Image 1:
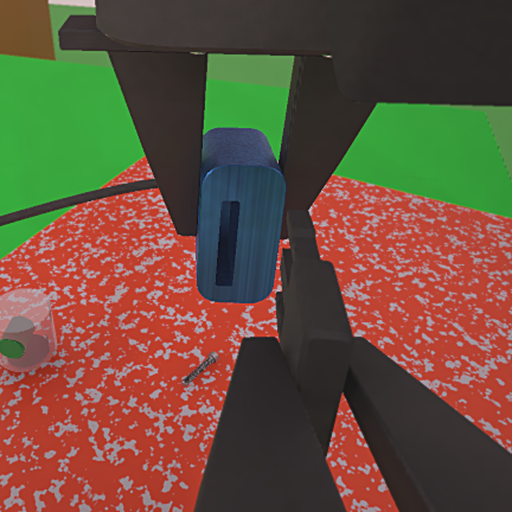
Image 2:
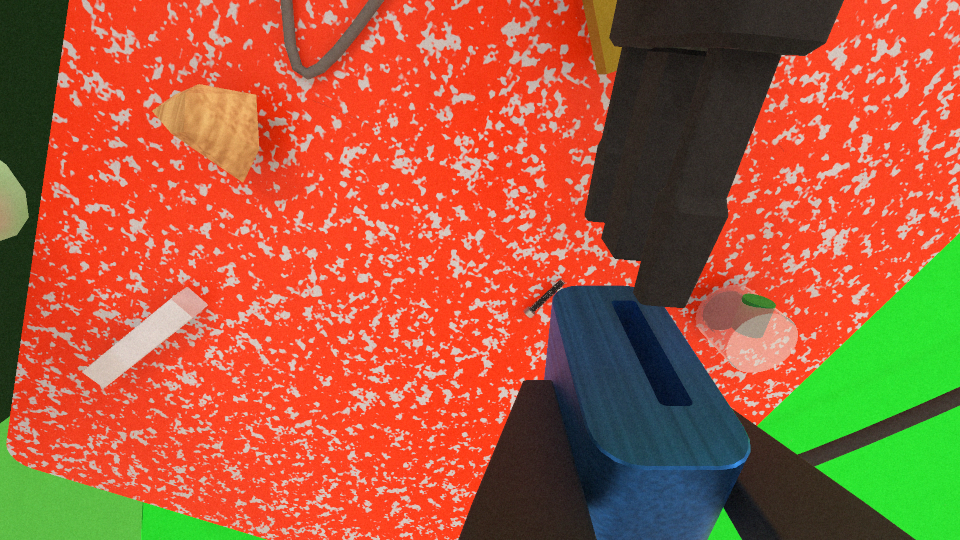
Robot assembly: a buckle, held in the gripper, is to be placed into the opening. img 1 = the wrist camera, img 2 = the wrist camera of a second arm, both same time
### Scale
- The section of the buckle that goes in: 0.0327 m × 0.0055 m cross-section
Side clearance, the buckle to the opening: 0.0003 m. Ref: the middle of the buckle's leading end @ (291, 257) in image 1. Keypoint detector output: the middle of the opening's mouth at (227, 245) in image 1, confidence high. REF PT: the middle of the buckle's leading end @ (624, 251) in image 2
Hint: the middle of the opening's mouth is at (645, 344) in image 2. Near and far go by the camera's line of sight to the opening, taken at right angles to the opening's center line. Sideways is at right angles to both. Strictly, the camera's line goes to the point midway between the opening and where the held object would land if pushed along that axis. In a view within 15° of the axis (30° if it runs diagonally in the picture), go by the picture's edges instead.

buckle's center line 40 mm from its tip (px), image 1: (309, 372)
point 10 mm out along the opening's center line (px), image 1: (229, 261)
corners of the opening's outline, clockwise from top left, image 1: (221, 200), (240, 201), (232, 286), (215, 285)
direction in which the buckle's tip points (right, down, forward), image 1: [0.13, -0.46, 0.88]
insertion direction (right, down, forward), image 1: [0.04, -0.43, 0.90]
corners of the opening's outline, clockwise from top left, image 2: (610, 300), (635, 300), (694, 405), (660, 405)
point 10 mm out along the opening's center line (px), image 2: (655, 305)
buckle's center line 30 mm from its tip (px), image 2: (692, 11)
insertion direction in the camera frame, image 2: [0.00, 0.87, 0.50]
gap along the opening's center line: 29.7 mm
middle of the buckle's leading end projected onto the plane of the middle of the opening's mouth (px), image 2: (596, 397)
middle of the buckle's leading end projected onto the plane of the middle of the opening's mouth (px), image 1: (274, 207)
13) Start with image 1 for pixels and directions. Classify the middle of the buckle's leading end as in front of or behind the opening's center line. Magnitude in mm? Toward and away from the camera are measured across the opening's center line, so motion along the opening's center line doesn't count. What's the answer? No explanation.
in front, 10.2 mm
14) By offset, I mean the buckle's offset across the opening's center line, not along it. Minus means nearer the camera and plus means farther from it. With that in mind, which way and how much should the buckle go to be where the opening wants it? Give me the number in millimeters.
+10.2 mm
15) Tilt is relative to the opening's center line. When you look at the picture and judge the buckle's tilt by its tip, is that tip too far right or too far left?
The tip is too far right.
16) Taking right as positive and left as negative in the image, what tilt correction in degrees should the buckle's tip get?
-6°
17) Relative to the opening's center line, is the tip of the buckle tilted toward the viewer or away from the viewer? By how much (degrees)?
0°
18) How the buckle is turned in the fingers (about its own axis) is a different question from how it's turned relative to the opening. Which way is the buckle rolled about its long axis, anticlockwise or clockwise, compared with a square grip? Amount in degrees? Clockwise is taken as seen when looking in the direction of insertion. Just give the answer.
0°
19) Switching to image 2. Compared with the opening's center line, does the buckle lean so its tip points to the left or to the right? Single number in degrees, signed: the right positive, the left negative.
-4
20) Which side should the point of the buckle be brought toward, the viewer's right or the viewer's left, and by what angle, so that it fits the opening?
The viewer's right, 4°
